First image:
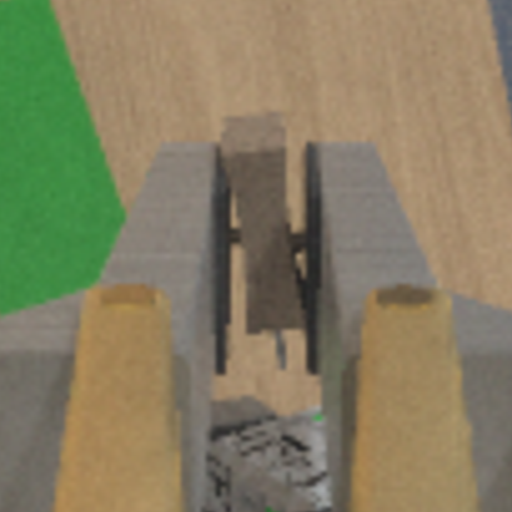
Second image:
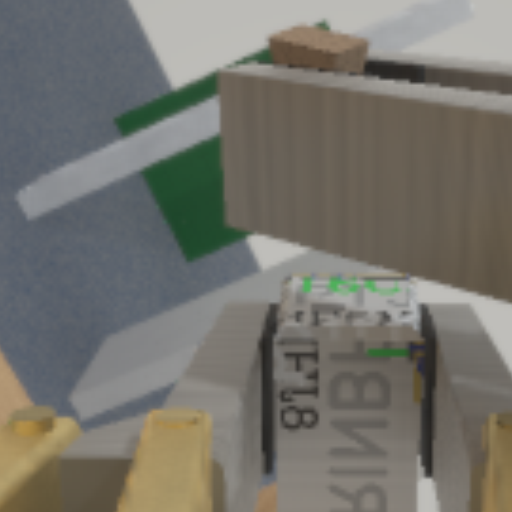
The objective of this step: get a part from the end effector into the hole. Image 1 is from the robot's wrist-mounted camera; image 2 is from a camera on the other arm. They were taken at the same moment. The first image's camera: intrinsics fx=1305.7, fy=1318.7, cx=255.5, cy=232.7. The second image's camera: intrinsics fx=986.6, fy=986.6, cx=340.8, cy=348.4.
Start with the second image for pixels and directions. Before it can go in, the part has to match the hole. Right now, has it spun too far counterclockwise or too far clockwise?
clockwise

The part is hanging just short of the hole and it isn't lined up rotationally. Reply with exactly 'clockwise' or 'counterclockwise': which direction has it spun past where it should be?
clockwise

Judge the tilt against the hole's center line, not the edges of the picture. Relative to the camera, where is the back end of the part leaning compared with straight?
Toward the camera

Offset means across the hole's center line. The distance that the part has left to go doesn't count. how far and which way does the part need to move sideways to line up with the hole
1.2 mm right

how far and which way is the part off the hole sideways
1.2 mm left

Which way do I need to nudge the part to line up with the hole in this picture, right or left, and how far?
Right, 1.2 mm
